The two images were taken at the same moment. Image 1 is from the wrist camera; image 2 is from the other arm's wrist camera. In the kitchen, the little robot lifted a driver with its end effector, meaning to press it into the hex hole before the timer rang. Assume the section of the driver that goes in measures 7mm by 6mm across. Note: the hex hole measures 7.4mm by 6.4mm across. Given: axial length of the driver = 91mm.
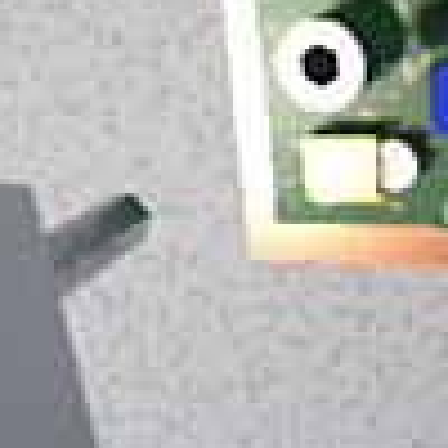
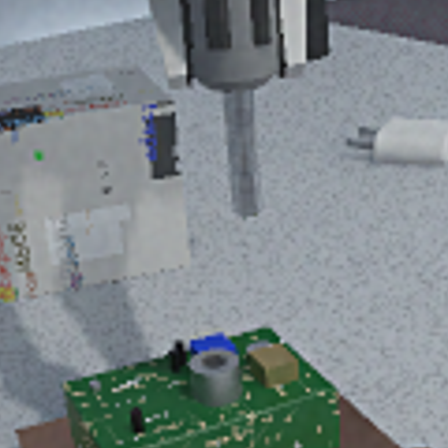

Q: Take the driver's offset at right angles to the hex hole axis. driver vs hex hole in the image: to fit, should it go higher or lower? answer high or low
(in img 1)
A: high
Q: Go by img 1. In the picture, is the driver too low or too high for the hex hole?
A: It's too low in the picture.
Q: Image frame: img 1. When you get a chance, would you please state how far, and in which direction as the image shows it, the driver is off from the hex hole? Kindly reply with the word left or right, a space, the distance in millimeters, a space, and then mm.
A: left 7.8 mm
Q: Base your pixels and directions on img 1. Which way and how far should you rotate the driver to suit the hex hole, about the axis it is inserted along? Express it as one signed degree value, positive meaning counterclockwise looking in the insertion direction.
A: +19°
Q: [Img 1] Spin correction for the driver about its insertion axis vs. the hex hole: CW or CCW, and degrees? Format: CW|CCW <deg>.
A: CCW 19
